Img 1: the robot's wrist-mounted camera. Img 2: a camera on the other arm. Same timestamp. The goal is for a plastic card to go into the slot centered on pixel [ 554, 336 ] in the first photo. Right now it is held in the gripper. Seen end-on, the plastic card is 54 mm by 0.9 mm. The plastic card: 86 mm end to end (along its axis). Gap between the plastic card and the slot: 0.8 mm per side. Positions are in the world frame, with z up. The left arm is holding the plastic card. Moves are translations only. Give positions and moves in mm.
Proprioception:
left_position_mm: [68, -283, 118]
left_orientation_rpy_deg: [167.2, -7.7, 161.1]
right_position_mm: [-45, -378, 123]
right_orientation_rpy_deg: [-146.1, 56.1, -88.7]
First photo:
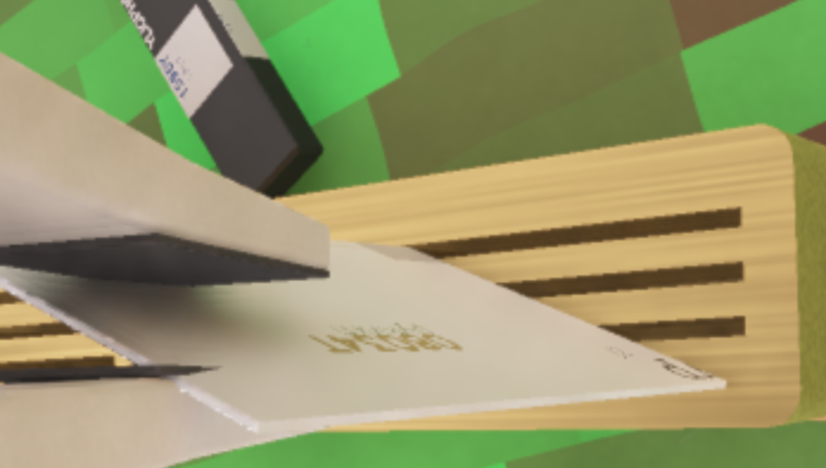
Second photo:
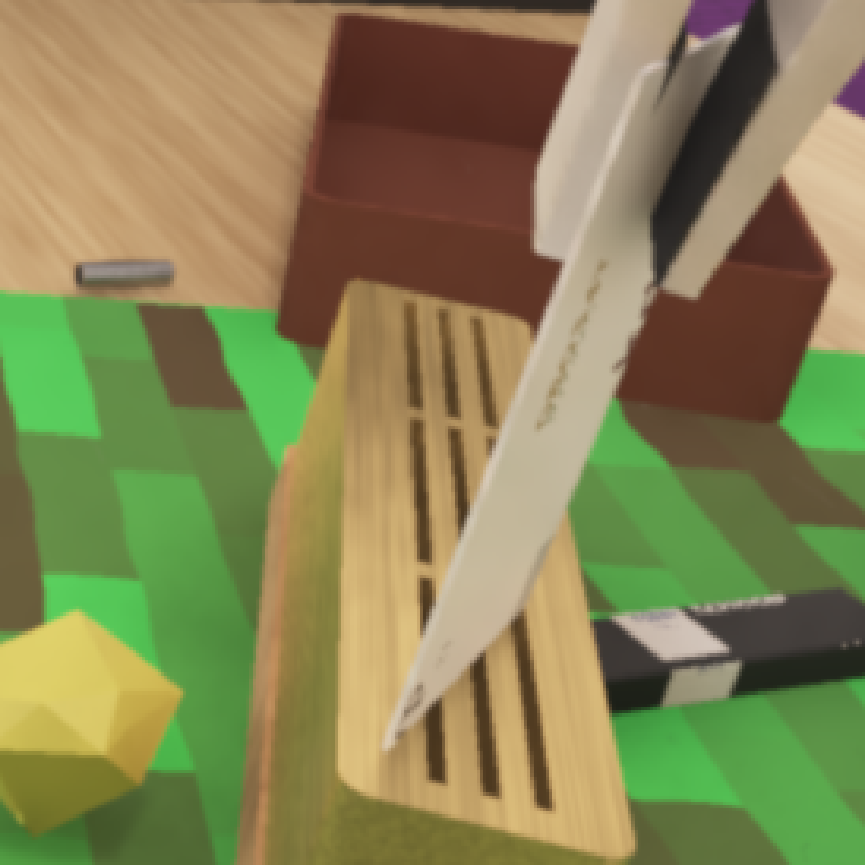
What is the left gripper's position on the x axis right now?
68 mm
